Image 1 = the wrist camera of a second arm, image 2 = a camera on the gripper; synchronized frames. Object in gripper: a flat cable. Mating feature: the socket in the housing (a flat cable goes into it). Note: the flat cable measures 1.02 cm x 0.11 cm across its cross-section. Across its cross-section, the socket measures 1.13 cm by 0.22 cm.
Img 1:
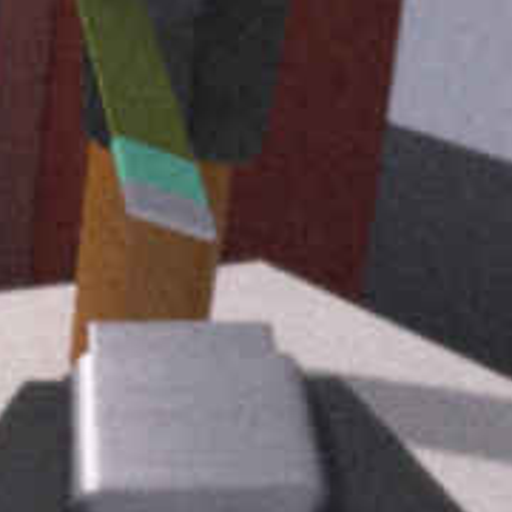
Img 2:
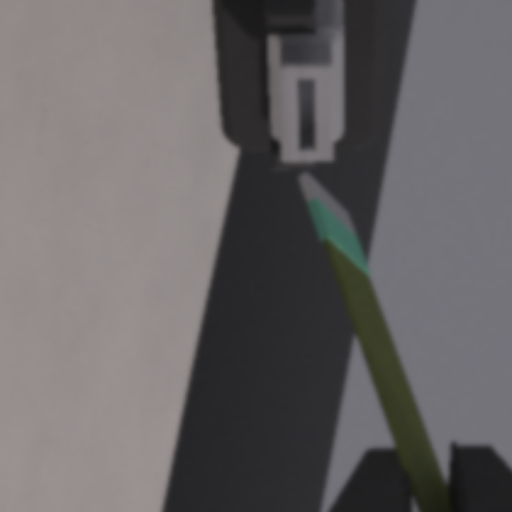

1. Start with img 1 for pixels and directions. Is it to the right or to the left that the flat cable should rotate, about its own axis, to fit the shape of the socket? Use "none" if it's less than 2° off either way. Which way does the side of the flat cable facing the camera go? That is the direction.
left
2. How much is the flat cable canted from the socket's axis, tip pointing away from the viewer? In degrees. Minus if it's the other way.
16
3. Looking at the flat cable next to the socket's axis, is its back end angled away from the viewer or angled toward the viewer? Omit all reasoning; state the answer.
toward
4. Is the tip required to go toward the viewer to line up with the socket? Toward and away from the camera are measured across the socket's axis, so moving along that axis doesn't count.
no
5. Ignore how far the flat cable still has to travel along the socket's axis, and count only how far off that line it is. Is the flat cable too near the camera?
Yes
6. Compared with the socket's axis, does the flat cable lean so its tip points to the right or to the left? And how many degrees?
right, 6°
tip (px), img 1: (173, 224)
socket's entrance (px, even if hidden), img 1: (178, 350)
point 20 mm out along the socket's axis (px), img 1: (163, 226)
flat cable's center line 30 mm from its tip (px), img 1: (120, 31)
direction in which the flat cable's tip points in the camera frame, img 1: [0.14, 0.69, -0.71]
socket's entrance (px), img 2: (306, 115)
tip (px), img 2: (323, 195)
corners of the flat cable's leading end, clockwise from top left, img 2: (298, 177), (306, 172), (347, 212), (339, 217)
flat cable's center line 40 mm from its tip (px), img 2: (428, 485)
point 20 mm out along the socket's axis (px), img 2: (306, 215)
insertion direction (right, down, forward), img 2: [-0.02, -0.69, 0.72]
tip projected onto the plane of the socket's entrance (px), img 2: (322, 110)
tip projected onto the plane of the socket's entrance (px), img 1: (188, 332)
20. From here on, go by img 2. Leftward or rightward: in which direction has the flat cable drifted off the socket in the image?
Rightward
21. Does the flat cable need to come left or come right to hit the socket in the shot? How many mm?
Left, 2 mm
